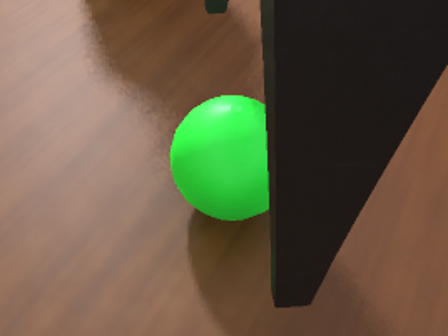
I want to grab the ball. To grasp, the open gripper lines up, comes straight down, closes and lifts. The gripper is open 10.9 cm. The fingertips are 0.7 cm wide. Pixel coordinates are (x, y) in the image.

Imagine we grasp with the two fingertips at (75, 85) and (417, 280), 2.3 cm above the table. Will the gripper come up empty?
Yes
